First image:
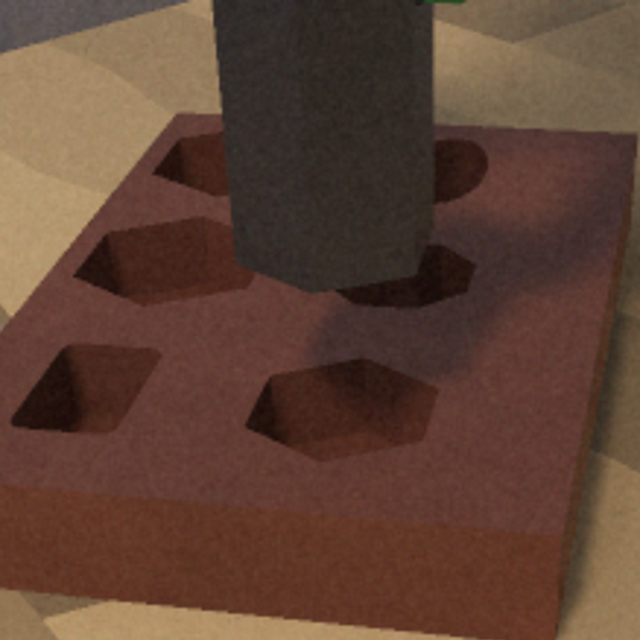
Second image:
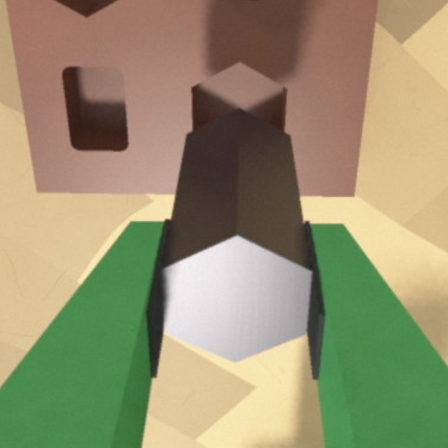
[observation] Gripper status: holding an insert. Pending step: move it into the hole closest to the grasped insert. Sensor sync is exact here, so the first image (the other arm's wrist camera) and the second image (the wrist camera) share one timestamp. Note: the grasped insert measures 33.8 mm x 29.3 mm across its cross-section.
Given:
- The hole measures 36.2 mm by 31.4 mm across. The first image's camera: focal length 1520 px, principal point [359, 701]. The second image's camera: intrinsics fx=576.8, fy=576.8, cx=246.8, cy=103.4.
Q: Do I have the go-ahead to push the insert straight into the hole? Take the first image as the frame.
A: Yes. It's lined up and straight, so push it straight in.
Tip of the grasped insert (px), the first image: [335, 246]
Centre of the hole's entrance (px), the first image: [343, 407]
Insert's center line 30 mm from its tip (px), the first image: [327, 57]
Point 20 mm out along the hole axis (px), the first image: [338, 302]
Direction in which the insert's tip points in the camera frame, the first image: [0.03, 0.75, 0.66]
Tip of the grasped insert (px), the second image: [238, 160]
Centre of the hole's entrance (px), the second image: [238, 112]
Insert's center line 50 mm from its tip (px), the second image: [236, 284]
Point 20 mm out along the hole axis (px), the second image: [238, 142]
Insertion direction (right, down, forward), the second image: [-0.01, -0.43, 0.90]
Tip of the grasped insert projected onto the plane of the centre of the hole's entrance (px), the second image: [238, 113]
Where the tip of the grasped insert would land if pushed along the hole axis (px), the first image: [342, 408]
